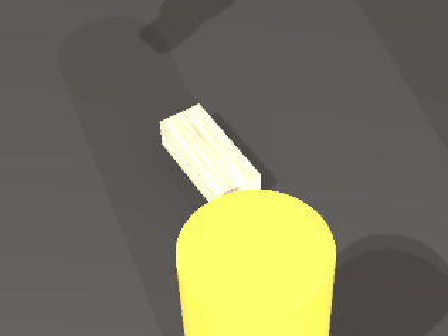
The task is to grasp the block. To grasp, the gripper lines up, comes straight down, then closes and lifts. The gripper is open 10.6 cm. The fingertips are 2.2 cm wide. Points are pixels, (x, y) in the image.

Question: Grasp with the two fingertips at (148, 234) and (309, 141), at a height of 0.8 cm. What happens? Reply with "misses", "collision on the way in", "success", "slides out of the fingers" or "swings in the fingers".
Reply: success
